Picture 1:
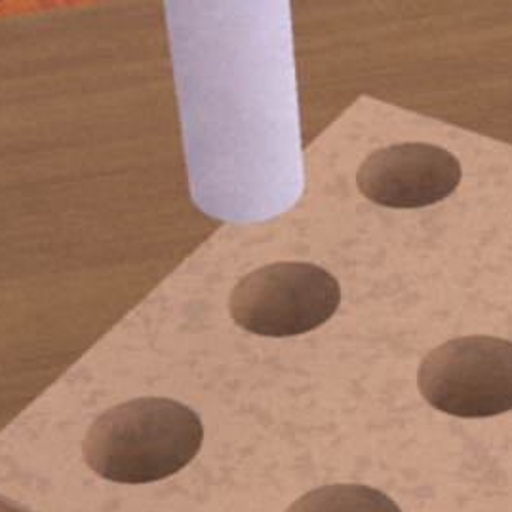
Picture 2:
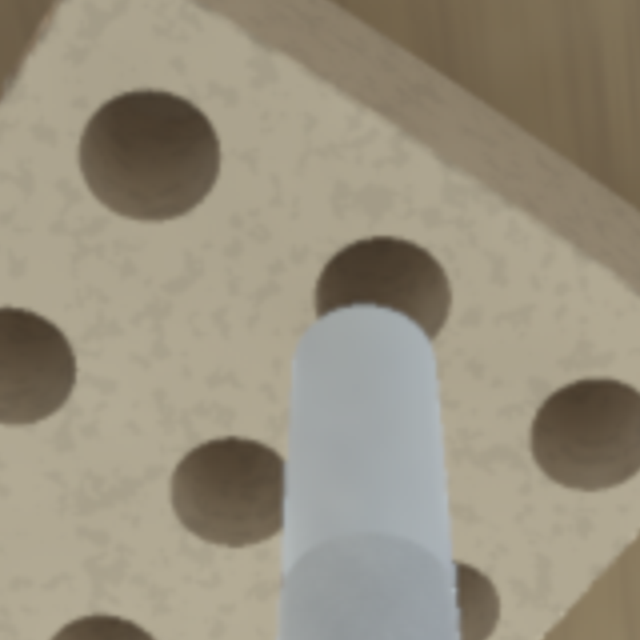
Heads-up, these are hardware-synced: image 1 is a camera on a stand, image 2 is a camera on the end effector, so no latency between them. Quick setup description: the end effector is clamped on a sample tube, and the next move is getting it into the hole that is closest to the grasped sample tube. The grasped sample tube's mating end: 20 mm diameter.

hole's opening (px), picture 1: x=284, y=298
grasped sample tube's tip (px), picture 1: x=247, y=190
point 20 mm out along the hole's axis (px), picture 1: x=271, y=216
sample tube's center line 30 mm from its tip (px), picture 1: x=231, y=49
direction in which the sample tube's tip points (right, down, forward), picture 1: [0.02, 0.67, 0.74]
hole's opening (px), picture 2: x=382, y=299
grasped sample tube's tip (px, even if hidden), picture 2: x=363, y=365
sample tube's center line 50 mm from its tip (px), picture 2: x=367, y=576
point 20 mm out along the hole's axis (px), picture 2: x=388, y=355
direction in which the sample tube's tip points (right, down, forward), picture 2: [0.03, -0.64, 0.77]
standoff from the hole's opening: 29.4 mm
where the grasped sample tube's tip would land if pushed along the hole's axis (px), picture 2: x=358, y=281
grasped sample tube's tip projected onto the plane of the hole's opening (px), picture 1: x=267, y=313
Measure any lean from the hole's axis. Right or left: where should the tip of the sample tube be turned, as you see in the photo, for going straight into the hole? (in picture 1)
right
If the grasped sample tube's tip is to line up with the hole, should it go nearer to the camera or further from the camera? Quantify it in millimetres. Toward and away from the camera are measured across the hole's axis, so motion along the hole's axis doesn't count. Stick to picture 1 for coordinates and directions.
further, 3.4 mm
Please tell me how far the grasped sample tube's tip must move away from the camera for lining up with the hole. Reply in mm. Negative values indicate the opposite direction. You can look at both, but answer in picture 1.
+3.4
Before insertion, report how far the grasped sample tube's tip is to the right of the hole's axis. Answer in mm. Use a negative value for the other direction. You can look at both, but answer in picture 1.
-3.6
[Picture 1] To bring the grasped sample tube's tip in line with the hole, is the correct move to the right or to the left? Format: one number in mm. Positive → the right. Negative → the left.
+3.6
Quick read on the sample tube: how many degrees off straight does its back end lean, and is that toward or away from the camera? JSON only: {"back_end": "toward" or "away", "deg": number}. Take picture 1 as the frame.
{"back_end": "toward", "deg": 2}
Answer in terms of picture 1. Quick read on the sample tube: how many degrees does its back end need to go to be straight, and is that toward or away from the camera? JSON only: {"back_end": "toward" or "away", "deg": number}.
{"back_end": "away", "deg": 2}
